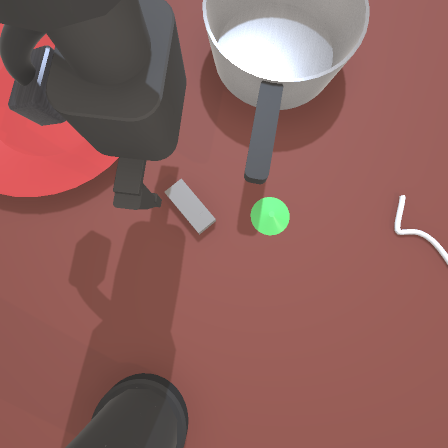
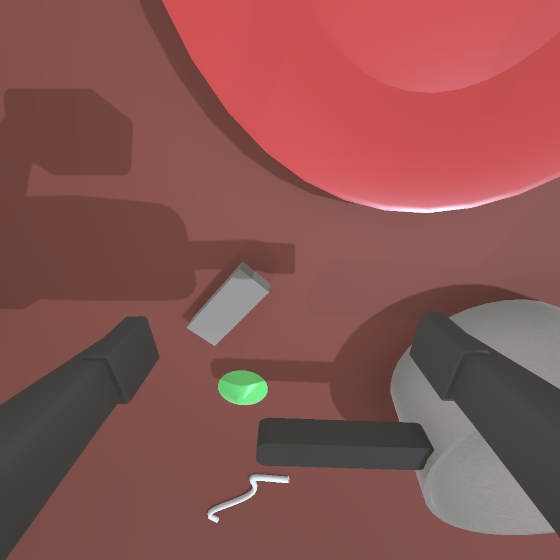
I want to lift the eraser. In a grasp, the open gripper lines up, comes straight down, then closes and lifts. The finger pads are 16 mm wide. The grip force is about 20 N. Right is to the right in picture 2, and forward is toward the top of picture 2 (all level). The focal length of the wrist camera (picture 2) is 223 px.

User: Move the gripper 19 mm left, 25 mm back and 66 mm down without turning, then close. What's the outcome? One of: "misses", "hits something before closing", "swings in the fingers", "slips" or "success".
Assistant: success
